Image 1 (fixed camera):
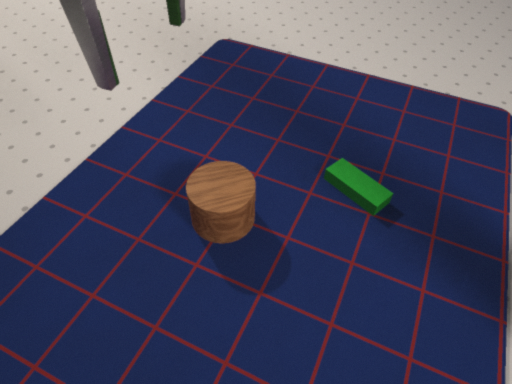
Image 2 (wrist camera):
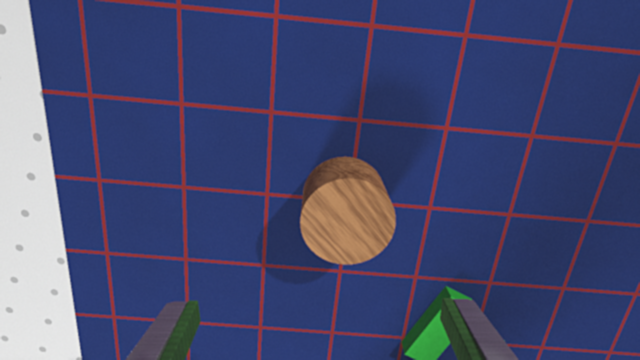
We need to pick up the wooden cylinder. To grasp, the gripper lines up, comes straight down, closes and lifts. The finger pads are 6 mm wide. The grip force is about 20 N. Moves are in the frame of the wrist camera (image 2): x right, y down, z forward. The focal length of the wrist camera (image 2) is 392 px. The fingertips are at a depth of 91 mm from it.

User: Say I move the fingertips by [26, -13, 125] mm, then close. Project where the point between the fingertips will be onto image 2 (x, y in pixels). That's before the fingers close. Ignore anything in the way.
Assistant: [366, 210]

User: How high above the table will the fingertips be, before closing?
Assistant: 11 mm

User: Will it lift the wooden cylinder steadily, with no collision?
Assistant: No.

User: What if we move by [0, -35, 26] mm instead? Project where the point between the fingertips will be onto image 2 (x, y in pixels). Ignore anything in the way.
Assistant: [320, 164]

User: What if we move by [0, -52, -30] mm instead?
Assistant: [320, 40]
